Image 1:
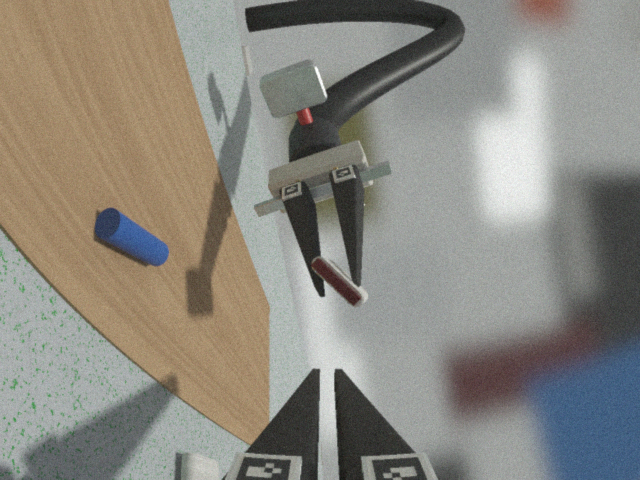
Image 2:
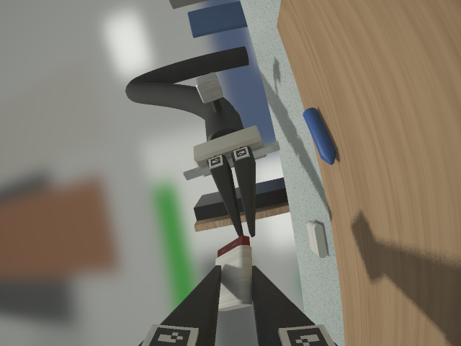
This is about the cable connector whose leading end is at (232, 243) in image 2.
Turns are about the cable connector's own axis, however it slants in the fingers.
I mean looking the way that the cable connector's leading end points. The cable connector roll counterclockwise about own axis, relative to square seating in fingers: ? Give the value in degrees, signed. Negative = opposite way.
-31
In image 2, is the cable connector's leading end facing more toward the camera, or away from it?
away
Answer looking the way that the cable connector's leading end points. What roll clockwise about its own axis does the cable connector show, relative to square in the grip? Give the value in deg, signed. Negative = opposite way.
31
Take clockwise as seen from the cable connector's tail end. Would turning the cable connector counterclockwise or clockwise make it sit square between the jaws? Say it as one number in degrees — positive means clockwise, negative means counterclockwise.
-31
